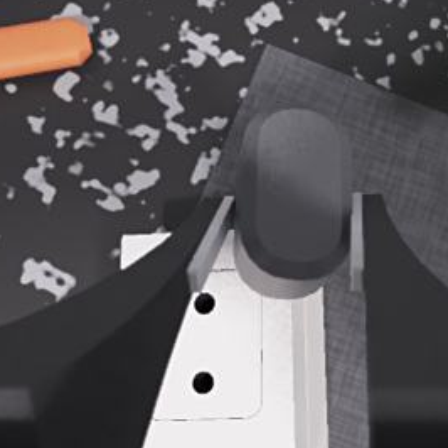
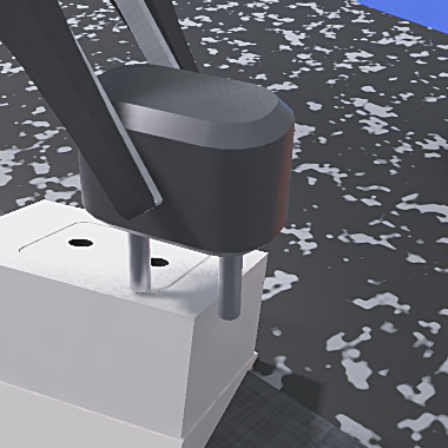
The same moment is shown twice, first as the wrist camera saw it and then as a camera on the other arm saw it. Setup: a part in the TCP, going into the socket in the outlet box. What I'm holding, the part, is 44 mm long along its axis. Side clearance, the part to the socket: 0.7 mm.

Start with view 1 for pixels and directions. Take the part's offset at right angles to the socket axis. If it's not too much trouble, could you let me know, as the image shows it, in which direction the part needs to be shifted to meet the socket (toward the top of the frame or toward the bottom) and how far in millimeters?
Toward the bottom of the frame, 24 mm
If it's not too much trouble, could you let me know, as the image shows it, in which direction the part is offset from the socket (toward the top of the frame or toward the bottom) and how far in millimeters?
Toward the top of the frame, 24 mm
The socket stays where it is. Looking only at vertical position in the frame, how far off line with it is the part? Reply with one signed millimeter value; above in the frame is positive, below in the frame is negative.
+24 mm
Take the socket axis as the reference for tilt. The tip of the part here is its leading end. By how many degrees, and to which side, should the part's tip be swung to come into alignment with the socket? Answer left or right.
16 degrees, right
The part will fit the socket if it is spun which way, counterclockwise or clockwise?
counterclockwise
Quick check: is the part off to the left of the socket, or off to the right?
It's off to the right.
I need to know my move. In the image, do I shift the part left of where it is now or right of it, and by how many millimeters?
Left of it, 17 mm
